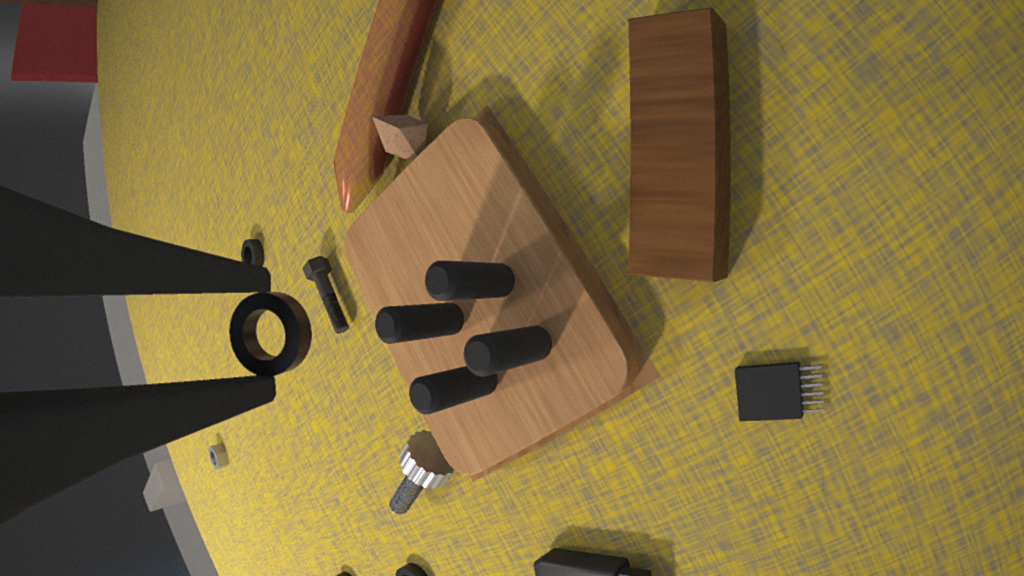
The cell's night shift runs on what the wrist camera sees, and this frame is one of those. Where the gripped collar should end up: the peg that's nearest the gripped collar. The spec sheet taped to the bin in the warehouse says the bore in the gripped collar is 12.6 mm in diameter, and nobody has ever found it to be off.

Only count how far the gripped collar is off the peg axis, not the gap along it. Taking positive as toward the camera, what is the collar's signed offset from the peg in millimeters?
-3.6 mm
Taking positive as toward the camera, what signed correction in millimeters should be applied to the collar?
+3.6 mm
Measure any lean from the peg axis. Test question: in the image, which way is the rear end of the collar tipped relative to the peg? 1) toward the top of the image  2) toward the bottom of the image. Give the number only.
2
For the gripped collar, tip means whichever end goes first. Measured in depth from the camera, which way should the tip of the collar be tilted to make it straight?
Toward the camera
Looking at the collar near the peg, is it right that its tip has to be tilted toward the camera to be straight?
Yes
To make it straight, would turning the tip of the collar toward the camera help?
Yes
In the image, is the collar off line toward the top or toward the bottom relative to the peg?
Toward the top
